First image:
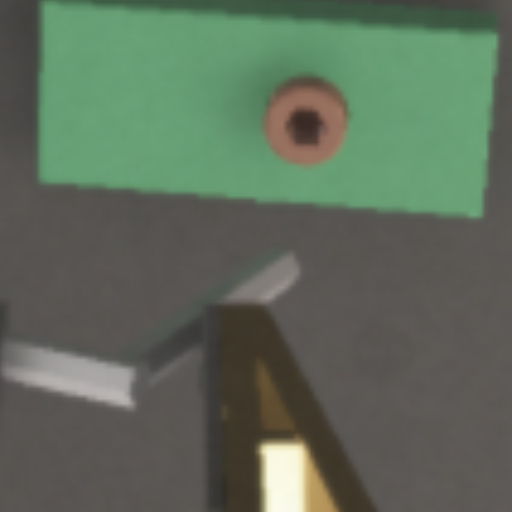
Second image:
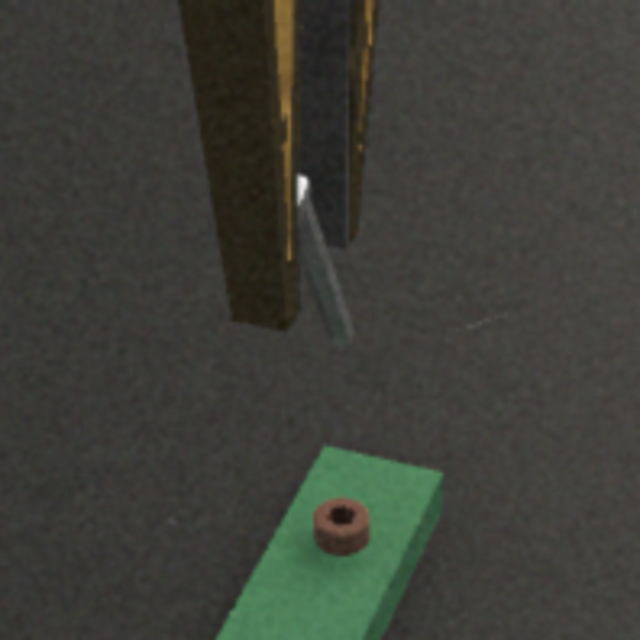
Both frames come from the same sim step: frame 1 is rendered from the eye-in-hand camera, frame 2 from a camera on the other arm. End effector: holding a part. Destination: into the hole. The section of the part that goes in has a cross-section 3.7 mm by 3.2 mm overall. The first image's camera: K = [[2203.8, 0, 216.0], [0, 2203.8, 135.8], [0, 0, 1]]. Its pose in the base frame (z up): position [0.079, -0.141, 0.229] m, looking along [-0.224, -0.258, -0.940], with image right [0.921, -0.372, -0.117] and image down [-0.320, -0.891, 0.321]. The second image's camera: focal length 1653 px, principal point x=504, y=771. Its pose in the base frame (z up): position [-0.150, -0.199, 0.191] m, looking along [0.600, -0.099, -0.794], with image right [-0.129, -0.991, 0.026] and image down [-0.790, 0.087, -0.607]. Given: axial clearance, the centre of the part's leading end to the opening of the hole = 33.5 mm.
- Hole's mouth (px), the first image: x=304, y=127
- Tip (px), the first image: x=282, y=265
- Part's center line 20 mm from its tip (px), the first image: x=178, y=338
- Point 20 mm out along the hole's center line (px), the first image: x=287, y=194
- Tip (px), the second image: x=342, y=336
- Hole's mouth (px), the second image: x=340, y=515
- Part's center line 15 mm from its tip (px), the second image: x=319, y=271
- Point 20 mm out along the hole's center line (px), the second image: x=333, y=413
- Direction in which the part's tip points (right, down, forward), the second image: [0.11, 0.32, 0.94]
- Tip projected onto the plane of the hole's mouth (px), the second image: x=353, y=514
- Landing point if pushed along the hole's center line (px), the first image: x=310, y=144

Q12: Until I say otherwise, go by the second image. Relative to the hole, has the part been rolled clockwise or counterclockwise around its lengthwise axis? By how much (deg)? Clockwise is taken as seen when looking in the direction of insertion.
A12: Hard to tell from this view: somewhere between 26° clockwise and 6° counterclockwise. A closer look or another angle would help.

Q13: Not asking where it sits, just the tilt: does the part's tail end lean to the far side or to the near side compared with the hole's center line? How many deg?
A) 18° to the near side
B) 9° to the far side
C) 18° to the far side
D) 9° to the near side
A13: A

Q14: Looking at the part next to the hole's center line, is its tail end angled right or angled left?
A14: Left

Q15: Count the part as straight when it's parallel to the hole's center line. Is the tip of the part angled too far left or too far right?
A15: Too far right
